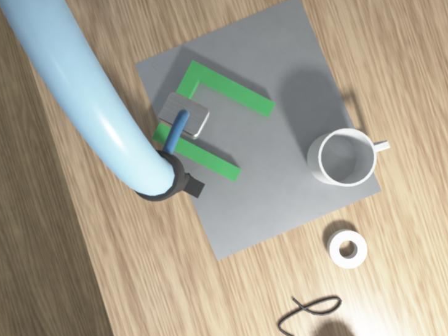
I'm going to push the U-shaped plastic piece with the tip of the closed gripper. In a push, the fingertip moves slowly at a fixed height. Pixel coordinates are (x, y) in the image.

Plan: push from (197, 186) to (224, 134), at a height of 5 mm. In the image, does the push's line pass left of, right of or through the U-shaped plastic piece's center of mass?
Right of it

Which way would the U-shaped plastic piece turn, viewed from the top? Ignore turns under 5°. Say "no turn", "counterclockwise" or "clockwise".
counterclockwise
